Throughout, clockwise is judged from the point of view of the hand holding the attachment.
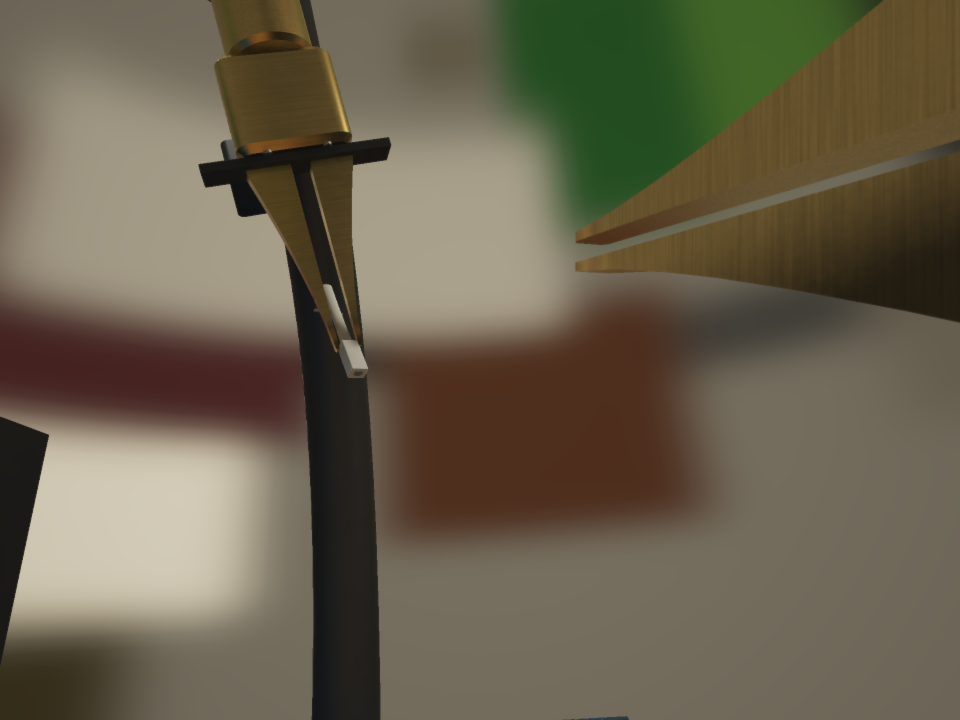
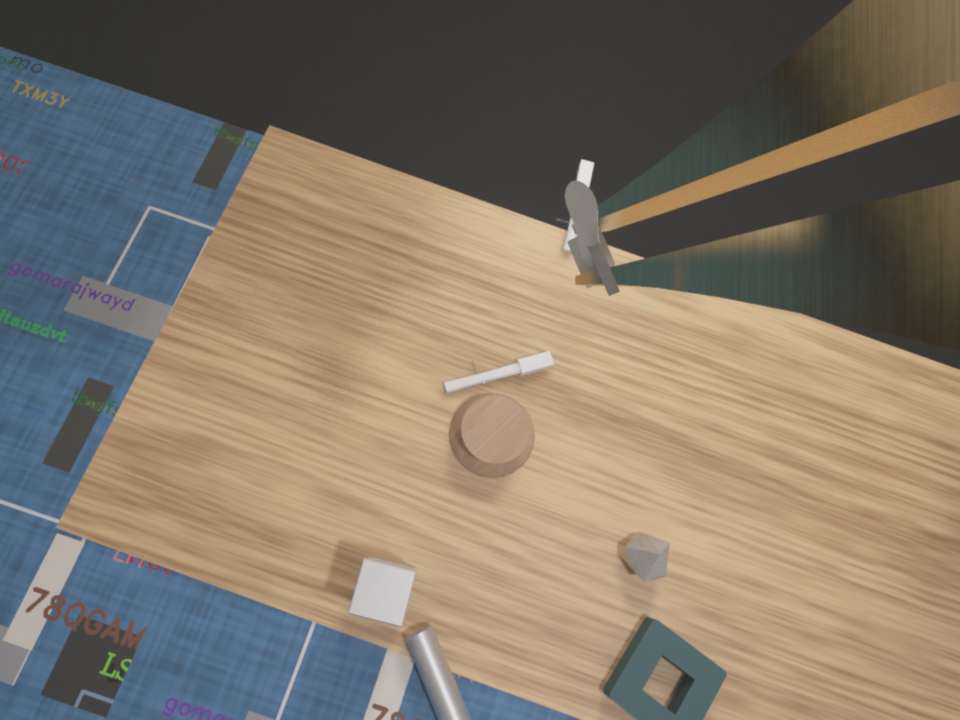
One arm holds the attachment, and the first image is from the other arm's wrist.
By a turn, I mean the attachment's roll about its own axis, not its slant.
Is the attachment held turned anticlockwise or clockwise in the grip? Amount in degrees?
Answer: anticlockwise, 23 deg

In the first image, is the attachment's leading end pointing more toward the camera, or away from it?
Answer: toward
